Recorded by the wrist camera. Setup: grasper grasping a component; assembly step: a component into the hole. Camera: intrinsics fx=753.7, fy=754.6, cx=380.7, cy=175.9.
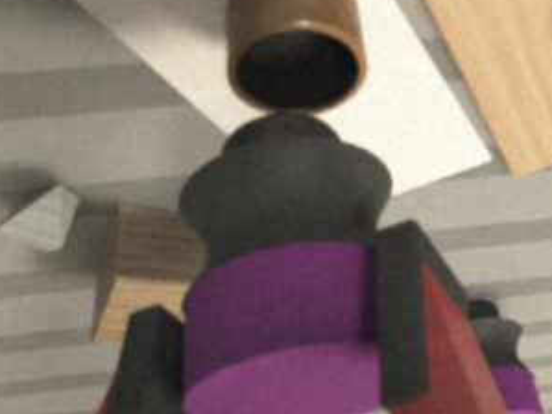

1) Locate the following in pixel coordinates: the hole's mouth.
(298, 74)

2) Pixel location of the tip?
(281, 148)

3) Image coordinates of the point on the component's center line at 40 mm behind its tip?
(309, 367)

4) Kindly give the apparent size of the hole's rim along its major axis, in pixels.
118 px

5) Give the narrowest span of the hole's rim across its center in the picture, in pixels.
79 px

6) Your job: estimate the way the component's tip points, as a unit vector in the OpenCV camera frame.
[-0.17, -0.83, 0.54]

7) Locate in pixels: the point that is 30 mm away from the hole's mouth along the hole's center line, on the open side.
(310, 212)

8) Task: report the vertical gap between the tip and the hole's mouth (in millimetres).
15 mm

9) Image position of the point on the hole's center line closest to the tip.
(303, 138)

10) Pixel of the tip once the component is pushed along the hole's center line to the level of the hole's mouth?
(277, 84)

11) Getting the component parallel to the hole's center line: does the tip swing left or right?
Right

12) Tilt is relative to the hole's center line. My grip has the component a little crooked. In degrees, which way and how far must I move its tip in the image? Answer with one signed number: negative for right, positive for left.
-3°

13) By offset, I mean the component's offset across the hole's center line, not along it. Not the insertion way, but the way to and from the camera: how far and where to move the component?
2 mm closer to the camera

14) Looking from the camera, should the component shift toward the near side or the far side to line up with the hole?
Near side

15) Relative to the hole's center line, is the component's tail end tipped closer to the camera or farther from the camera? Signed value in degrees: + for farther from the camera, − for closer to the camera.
+1

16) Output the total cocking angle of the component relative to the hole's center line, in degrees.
3°
